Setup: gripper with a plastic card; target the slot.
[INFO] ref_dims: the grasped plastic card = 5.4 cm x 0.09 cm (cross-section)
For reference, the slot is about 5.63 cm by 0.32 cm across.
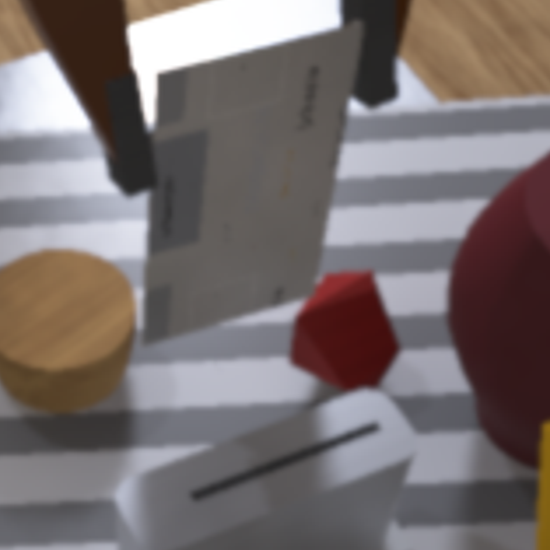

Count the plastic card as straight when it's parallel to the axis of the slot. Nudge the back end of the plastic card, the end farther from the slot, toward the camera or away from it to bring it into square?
Toward the camera
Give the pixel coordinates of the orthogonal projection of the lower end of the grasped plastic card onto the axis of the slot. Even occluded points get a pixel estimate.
[291, 434]
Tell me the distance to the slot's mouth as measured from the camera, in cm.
34.0 cm
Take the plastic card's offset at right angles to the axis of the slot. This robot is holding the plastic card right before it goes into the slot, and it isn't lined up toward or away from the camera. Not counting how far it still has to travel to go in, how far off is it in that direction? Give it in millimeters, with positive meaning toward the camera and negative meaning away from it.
-35.5 mm
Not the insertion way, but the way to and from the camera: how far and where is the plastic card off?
35.5 mm too far from the camera
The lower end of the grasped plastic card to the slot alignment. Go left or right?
Right
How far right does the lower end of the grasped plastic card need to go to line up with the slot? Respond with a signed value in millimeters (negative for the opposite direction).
20.6
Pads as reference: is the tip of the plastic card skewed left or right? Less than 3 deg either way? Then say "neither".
Left
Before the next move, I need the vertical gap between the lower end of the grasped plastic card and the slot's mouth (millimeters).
12.4 mm
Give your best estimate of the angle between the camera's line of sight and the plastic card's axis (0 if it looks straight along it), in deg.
48 deg
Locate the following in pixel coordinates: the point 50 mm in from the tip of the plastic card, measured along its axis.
[246, 173]
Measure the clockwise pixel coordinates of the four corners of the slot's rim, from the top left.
[188, 492], [375, 421], [381, 429], [194, 502]
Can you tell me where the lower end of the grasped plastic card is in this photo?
[228, 321]
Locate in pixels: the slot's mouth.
[286, 460]
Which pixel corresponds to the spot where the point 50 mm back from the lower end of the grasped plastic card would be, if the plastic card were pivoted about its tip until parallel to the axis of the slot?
[242, 191]
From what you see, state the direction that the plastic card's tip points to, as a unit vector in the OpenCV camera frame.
[0.03, 0.70, 0.72]
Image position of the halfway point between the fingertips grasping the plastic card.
[254, 139]
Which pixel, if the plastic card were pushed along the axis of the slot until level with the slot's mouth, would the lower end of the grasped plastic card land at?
[226, 348]
